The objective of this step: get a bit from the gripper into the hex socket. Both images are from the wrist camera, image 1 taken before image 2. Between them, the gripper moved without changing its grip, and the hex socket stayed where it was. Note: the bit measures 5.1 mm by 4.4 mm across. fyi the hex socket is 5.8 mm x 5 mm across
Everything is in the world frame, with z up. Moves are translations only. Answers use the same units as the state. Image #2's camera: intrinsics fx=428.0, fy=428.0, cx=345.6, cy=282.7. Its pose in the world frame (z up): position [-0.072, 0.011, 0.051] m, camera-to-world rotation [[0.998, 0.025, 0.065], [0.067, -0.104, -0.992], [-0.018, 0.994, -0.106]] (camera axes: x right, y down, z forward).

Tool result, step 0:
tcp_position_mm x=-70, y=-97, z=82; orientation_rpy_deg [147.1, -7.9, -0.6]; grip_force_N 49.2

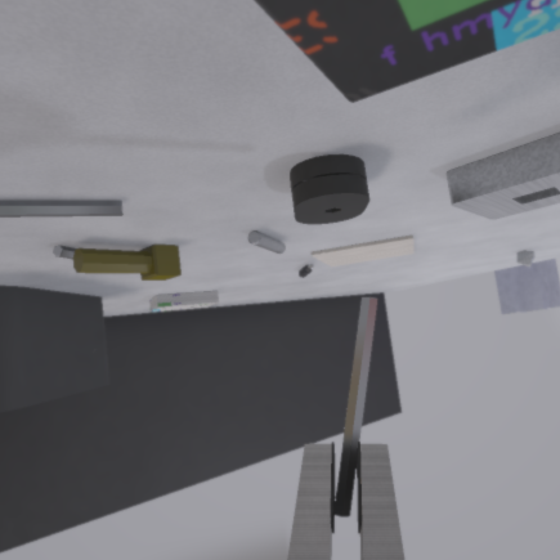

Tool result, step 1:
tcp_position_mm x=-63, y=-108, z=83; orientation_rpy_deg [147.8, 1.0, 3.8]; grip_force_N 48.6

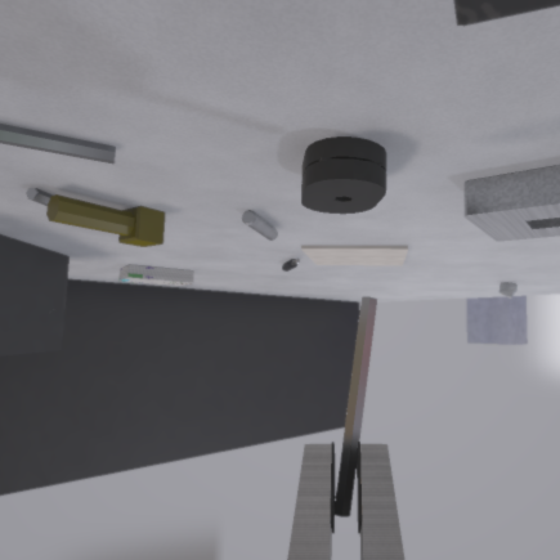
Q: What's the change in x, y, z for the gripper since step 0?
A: x=7, y=-11, z=1

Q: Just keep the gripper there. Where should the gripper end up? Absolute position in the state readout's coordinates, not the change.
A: x=-63, y=-108, z=83
